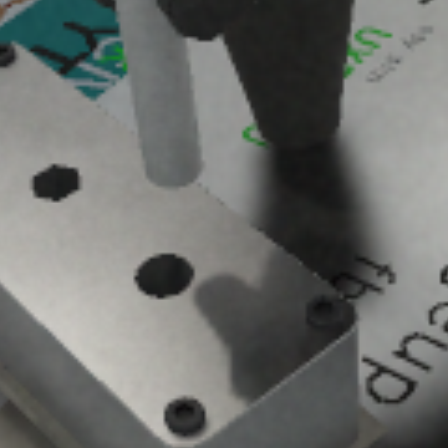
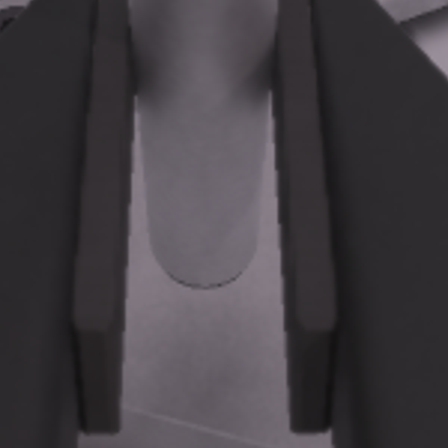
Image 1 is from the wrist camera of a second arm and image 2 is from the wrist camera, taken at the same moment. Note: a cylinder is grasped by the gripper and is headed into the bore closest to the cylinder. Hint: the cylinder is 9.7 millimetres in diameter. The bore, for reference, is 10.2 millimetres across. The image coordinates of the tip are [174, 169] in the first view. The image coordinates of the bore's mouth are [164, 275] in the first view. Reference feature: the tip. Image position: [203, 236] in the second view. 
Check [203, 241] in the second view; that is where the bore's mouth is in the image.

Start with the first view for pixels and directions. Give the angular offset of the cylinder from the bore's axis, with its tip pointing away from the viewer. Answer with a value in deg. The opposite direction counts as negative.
0

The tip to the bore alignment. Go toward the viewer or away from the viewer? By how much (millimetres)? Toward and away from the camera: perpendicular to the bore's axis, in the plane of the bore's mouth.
Toward, 5.0 mm
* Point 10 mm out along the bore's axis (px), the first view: [157, 235]
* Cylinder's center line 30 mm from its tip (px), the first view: [152, 25]
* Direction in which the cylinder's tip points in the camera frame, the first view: [0.08, 0.69, 0.72]
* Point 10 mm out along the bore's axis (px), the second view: [203, 206]
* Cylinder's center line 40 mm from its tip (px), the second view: [203, 26]
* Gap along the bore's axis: 19.7 mm
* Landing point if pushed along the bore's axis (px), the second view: [204, 304]
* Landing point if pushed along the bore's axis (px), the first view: [186, 250]
